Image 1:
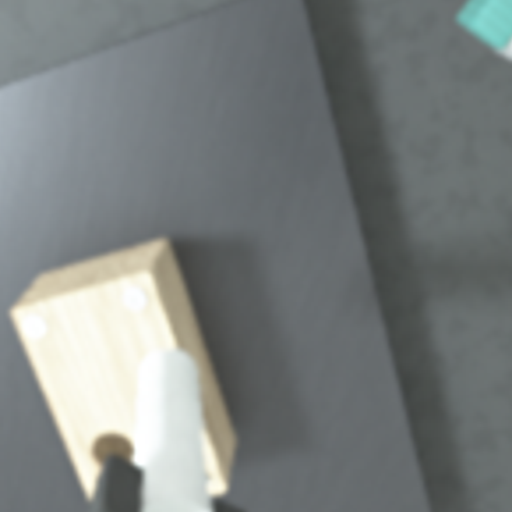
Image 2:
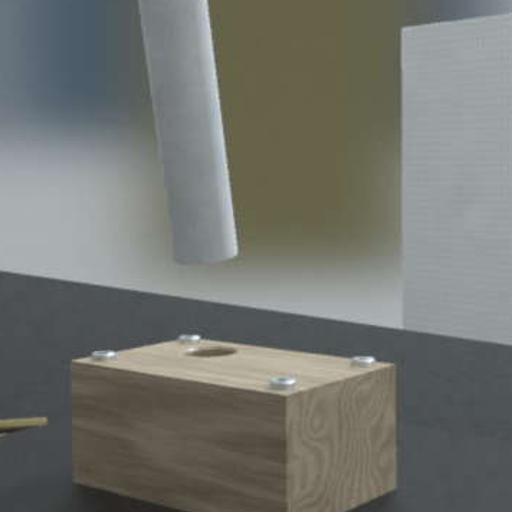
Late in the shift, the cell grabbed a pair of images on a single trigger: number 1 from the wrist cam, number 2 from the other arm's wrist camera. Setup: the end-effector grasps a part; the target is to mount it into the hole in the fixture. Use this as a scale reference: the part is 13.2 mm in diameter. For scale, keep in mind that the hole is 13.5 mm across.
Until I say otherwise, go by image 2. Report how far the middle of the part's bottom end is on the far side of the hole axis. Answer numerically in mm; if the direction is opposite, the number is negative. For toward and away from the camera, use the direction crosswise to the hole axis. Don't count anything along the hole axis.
-44.1
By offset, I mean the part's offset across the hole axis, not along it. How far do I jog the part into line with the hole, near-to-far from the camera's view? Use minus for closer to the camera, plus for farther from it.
+44.1 mm
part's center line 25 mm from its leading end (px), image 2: (190, 137)
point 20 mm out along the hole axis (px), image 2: (207, 272)
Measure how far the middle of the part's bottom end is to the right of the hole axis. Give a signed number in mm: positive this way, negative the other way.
-0.4
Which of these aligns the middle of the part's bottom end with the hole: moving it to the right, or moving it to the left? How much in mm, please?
right, 0.4 mm
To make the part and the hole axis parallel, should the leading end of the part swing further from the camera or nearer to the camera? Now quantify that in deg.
nearer, 8°
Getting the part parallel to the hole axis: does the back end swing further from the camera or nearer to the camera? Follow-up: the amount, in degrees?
further, 8°
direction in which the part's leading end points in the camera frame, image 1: [0.00, -0.40, 0.92]
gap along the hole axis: 28.0 mm
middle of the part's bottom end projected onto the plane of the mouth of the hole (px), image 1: (185, 330)
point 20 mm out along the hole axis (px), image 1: (98, 490)
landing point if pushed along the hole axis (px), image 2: (208, 388)
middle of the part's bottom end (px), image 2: (206, 256)
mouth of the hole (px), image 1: (114, 453)
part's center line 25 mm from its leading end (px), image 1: (170, 417)
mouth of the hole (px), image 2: (209, 351)
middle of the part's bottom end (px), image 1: (169, 375)
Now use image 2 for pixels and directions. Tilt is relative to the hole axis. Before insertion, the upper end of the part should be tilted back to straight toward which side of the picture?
Right
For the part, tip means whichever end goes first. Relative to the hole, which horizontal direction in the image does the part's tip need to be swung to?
Left
